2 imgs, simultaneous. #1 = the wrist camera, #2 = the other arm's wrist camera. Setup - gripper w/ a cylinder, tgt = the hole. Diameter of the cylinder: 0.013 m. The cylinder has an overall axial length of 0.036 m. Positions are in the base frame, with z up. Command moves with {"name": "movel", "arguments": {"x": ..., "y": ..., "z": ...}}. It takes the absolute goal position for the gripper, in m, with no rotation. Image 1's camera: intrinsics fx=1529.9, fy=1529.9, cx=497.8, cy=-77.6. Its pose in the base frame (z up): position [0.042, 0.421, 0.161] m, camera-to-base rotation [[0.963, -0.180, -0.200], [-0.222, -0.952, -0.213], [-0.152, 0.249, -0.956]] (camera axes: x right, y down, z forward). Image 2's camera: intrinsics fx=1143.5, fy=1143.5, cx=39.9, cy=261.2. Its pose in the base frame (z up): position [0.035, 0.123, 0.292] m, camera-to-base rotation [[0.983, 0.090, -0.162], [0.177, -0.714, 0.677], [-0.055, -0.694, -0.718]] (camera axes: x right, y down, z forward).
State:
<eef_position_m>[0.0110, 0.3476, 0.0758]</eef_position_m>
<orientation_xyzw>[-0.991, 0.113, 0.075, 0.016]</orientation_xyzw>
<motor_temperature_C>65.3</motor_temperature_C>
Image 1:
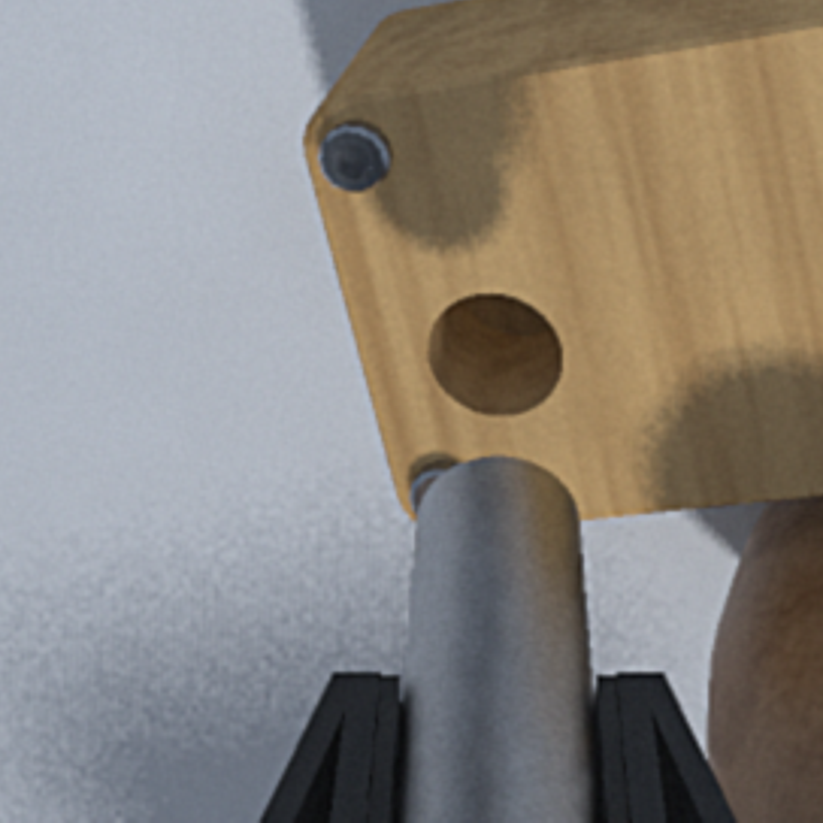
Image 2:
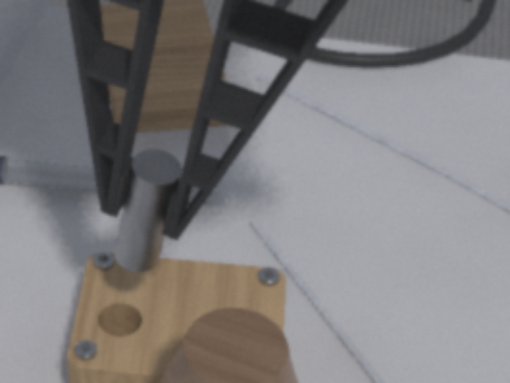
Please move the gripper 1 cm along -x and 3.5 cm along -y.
{"name": "movel", "arguments": {"x": 0.0010, "y": 0.3126, "z": 0.0758}}
